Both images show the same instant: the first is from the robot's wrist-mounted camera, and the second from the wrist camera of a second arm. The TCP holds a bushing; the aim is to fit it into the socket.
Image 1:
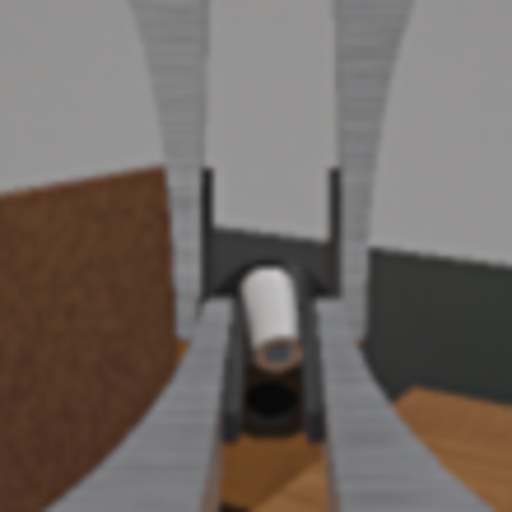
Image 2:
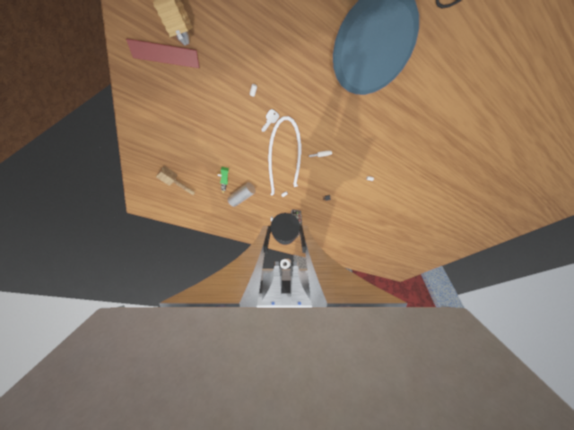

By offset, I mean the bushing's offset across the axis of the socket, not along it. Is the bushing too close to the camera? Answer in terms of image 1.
Yes.
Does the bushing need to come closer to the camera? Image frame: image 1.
No.
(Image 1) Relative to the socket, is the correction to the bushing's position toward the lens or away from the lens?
Away from the lens
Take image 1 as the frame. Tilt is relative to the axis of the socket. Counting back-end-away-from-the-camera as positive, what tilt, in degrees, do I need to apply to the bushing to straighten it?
-8 degrees
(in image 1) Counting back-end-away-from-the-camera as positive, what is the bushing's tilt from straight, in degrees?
8 degrees
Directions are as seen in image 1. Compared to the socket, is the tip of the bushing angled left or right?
Left.
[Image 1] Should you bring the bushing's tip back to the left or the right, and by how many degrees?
The right, 8°
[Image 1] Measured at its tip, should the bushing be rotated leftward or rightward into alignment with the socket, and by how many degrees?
Rightward, 8°
